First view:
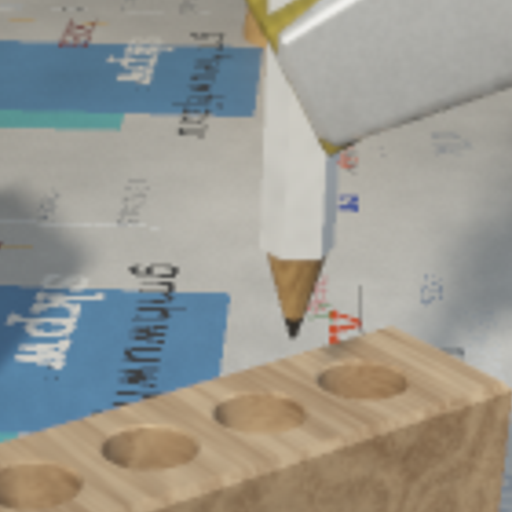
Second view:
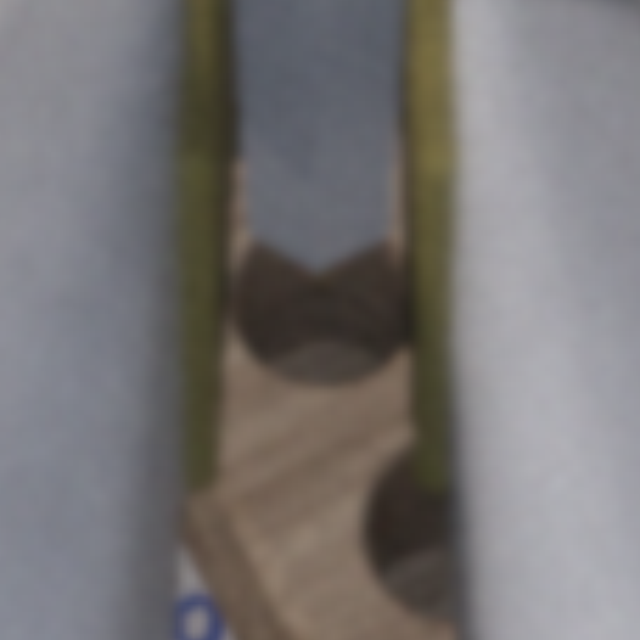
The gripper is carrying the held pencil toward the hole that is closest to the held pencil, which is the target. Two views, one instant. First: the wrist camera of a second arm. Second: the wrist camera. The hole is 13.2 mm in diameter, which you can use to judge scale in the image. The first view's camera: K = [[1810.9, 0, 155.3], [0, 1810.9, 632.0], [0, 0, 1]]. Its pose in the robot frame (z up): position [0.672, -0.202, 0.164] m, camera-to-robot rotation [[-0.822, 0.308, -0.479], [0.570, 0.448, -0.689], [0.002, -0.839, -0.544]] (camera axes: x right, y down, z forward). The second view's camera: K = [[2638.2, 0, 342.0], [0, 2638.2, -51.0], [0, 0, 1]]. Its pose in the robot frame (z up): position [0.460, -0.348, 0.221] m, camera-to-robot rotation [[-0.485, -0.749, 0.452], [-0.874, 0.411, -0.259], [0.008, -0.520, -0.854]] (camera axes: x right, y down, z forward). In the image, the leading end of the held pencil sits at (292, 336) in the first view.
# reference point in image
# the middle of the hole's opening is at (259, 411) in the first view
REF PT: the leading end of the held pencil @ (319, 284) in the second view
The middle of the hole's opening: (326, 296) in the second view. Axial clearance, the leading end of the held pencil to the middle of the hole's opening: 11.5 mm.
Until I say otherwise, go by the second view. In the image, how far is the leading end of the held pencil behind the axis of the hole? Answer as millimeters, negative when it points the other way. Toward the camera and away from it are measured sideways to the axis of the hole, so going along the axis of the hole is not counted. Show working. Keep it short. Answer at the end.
The second view: leading end at (319, 284), hole at (326, 296)
The first view: leading end at (292, 336), hole at (259, 411)
Let g be the gap along the axis, d the offset away from the second view's camera, and s the offset to the right in the second view
s ≈ -0.5 mm
In the second view it looks 0.8 mm out along the axis: 0.4 g + 0.91 d = 0.8
In the first view it looks 10.5 mm out along the axis: 0.9 g - 0.07 d + 0.43 s = 10.5
Solving: g = 11.6 mm, d = -4.2 mm
=> -4.2
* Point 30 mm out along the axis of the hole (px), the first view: (267, 208)
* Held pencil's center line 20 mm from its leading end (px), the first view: (299, 197)
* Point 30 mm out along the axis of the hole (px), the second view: (327, 95)
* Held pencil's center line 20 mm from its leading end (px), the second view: (319, 145)
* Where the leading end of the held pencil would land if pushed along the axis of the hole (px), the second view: (319, 352)
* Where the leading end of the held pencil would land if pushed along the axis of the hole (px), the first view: (289, 411)
